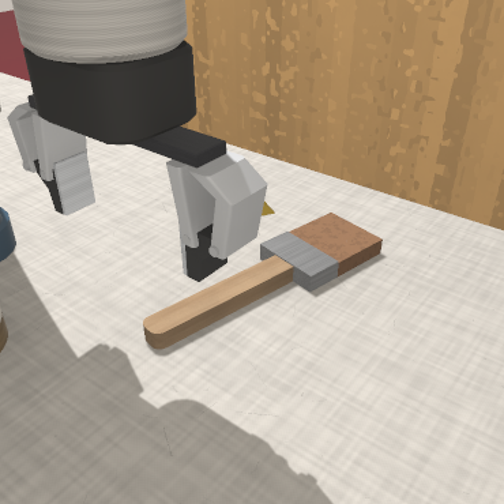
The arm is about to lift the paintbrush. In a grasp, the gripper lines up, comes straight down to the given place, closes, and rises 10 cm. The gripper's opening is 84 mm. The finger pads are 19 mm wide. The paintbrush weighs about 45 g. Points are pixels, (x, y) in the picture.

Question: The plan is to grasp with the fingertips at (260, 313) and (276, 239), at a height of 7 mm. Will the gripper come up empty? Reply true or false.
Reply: true
